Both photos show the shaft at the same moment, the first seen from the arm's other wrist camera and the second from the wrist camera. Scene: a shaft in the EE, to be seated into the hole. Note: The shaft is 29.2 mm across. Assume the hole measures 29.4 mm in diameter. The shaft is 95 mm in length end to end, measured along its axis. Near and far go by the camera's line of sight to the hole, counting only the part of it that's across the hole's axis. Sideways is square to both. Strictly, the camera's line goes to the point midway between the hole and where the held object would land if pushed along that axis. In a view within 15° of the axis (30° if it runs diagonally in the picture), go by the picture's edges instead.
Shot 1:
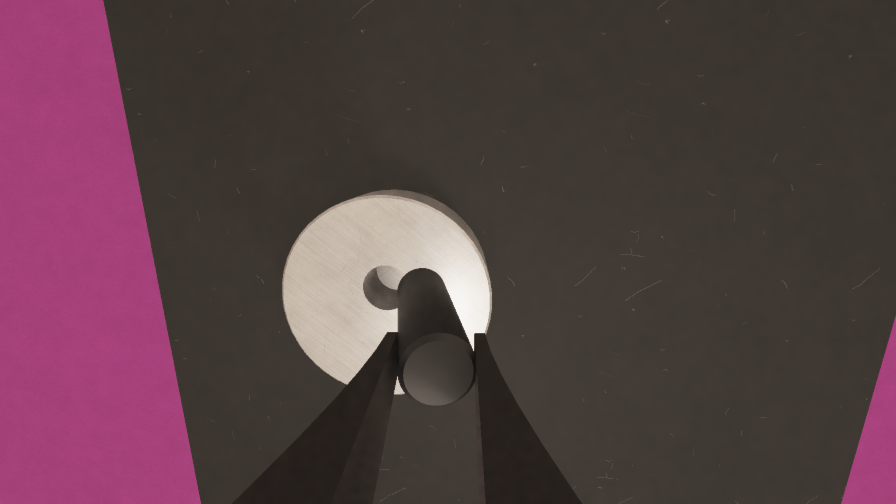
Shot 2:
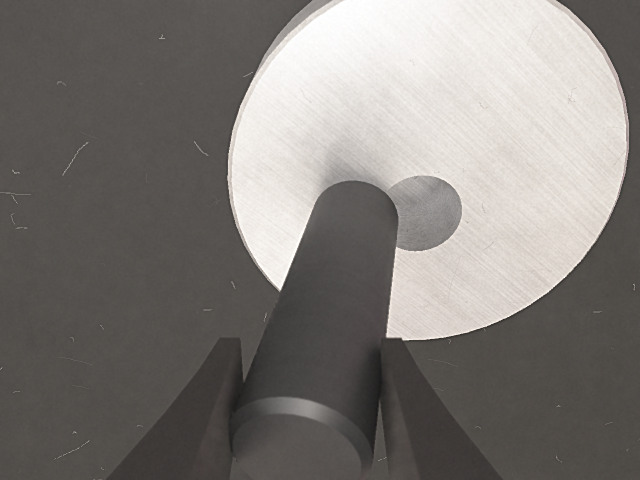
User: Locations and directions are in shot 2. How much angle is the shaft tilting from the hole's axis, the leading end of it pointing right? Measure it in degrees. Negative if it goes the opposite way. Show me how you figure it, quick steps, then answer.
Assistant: Leading end at (355, 216)
50 mm back along its center line: (332, 309)
If it were straight, that would be at (366, 305)
The difference has a component of 33.9 px left
At about 3.81 px/mm, that's 33.9 / 3.81 = 8.9 mm
Its rear end leans asin(8.9 / 50) = 10° that way, so its leading end points right
Answer: +10

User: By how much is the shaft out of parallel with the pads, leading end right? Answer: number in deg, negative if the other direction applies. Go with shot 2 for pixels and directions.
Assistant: +10

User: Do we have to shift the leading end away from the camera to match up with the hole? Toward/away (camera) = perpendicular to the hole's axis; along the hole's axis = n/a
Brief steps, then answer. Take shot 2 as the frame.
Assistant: Shot 2: leading end at (355, 216), hole at (419, 214)
Shot 1: leading end at (421, 290), hole at (386, 288)
Let g be the gap along the axis, d the offset away from shot 2's camera, and s the offset to the right in shot 2
s ≈ -21.2 mm
In shot 2 it looks -6.4 mm out along the axis: 0.48 g + 0.87 d + 0.1 s = -6.4
In shot 1 it looks -9.3 mm out along the axis: 0.39 g - 0.63 d + 0.67 s = -9.3
Solving: g = 2.4 mm, d = -6.3 mm
Answer: yes
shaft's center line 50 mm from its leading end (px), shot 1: (428, 322)
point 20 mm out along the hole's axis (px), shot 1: (379, 300)
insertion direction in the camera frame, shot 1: [0.06, -0.23, 0.97]
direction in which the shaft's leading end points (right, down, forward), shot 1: [-0.12, -0.19, 0.98]
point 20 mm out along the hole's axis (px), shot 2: (429, 243)
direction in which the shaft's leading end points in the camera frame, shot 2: [0.17, -0.52, 0.84]
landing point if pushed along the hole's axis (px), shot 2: (355, 213)
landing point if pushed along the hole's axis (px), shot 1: (421, 288)
